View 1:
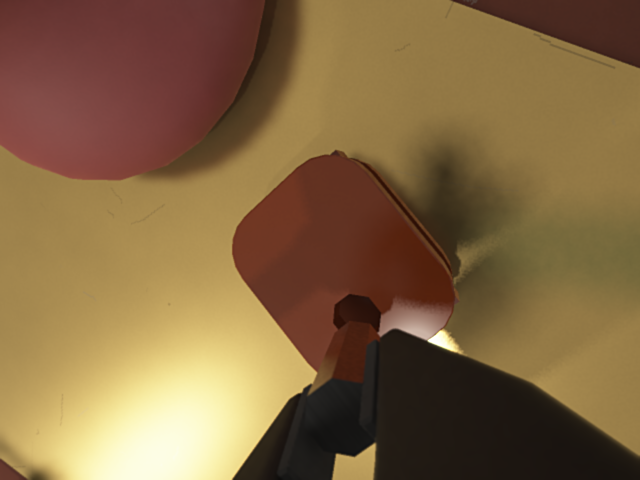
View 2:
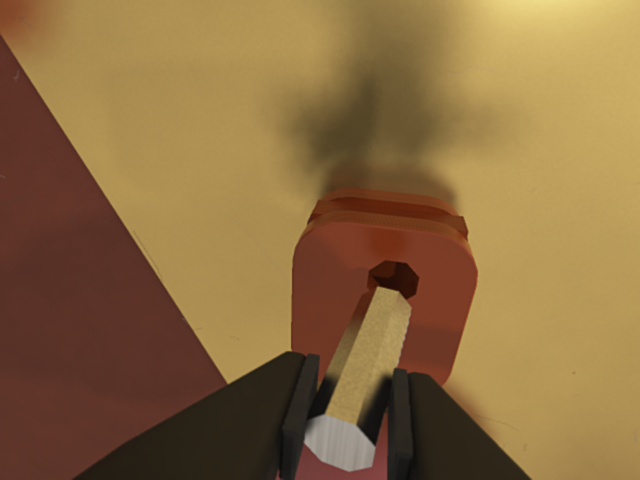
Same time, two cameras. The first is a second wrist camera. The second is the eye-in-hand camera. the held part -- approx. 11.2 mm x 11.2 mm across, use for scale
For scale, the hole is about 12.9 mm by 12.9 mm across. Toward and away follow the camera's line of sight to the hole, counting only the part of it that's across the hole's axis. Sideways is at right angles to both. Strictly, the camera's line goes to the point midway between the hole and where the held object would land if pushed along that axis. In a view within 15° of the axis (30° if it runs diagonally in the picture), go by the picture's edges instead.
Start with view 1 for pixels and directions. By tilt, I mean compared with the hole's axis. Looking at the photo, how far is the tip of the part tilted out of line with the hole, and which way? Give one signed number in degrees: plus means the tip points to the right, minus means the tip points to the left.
-4.0°
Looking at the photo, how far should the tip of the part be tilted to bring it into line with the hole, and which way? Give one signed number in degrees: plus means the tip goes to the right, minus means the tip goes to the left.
4.0°
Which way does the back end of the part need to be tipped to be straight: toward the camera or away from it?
The back end needs to be tipped away from the camera.
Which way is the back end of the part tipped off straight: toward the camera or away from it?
The back end is tipped toward the camera.
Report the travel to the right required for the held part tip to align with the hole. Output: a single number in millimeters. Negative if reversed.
-3.4
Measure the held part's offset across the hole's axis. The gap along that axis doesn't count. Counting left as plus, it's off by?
-3.4 mm
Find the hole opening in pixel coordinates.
[356, 318]
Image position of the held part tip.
[357, 345]
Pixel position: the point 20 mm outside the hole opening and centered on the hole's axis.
[339, 348]
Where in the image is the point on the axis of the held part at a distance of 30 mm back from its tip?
[345, 403]
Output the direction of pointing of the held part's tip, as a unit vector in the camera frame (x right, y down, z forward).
[0.15, -0.04, 0.99]
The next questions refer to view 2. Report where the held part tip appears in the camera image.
[384, 309]
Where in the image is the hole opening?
[392, 282]
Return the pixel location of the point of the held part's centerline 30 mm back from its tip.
[346, 418]
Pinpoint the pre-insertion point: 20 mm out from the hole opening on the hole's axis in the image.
[391, 334]
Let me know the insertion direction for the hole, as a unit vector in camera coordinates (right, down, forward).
[0.17, -0.47, 0.87]
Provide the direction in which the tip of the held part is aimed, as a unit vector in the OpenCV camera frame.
[0.34, -0.44, 0.83]
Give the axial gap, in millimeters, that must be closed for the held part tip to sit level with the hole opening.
15.4 mm
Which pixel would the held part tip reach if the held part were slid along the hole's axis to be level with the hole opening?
[386, 272]
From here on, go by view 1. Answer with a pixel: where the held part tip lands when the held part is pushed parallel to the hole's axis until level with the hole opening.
[368, 322]
